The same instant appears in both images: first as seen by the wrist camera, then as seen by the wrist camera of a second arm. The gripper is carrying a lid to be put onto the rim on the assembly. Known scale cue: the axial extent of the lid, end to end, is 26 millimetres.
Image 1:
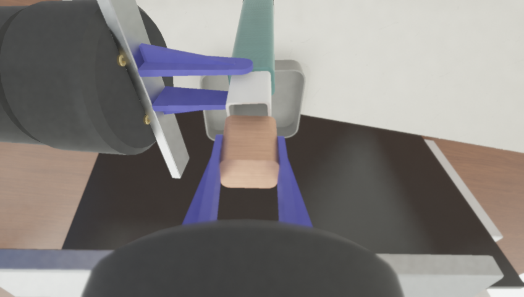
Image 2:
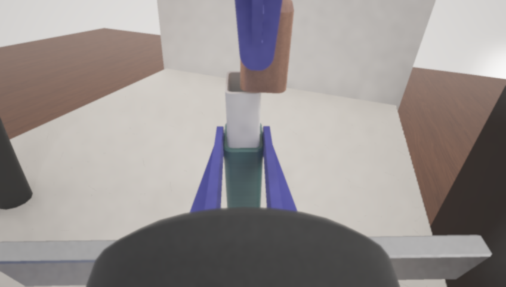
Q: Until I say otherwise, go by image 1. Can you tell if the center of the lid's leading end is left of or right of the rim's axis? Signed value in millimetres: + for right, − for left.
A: 1.2
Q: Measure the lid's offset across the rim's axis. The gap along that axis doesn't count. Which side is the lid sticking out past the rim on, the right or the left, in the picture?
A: right
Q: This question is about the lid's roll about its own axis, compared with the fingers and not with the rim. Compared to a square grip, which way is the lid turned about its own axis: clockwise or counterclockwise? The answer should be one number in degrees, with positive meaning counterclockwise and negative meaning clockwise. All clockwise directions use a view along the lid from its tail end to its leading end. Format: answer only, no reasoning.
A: 0
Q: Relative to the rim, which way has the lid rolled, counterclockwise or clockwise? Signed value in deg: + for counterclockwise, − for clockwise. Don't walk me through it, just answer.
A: -6
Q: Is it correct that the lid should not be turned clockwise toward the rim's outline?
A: Yes
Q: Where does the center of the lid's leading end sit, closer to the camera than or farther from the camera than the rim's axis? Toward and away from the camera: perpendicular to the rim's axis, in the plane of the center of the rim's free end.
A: Farther
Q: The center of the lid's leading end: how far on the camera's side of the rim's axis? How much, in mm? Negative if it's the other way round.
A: -7.7
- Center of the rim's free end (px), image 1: (248, 114)
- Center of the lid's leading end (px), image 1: (250, 129)
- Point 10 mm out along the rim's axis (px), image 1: (247, 130)
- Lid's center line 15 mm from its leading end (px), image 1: (249, 154)
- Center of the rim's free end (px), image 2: (243, 81)
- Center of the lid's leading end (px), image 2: (264, 80)
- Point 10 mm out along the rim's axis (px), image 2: (242, 55)
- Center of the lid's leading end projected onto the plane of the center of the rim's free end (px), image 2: (264, 81)
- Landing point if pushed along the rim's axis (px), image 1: (250, 128)
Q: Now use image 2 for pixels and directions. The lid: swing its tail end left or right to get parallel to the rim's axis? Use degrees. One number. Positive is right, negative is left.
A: 0
